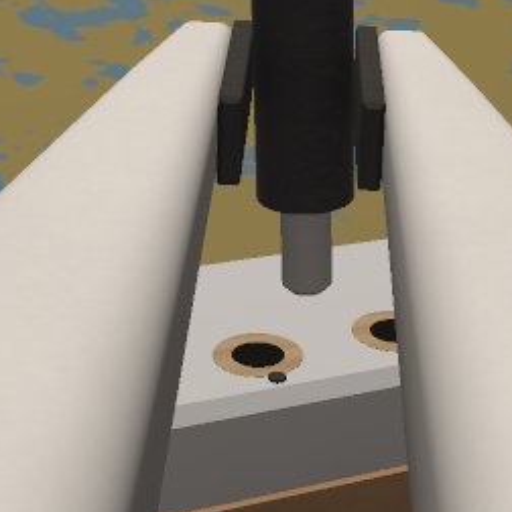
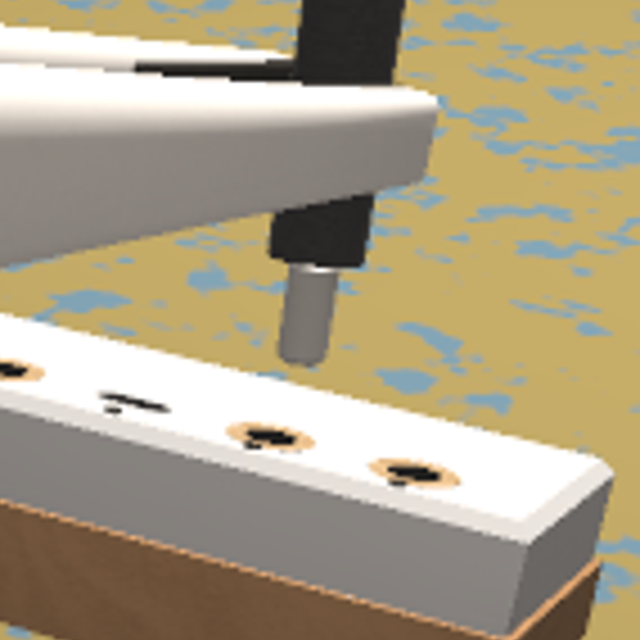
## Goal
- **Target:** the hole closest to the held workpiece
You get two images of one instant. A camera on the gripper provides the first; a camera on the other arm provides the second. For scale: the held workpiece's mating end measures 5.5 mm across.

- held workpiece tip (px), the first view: (307, 288)
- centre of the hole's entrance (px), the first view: (258, 354)
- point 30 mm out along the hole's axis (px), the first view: (266, 105)
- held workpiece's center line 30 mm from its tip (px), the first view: (302, 25)
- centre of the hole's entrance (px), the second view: (270, 436)
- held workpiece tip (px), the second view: (300, 362)
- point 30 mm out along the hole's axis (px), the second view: (321, 162)
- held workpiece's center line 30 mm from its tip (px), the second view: (343, 69)
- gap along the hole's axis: 10.1 mm
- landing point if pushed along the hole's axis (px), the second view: (283, 453)
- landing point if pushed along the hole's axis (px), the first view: (303, 369)
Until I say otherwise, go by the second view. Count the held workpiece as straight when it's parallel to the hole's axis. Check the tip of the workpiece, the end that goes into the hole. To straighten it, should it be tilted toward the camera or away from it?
Away from it
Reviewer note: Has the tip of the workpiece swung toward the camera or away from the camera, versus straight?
The tip has swung 2° toward the camera.
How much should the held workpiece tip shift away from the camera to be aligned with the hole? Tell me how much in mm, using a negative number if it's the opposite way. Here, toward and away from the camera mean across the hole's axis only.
5.8
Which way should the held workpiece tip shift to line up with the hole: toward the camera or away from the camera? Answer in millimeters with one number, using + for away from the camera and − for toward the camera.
5.8
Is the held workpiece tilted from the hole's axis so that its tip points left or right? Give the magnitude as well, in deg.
right, 2 degrees
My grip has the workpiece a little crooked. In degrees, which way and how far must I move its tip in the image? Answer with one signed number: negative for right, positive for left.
2°
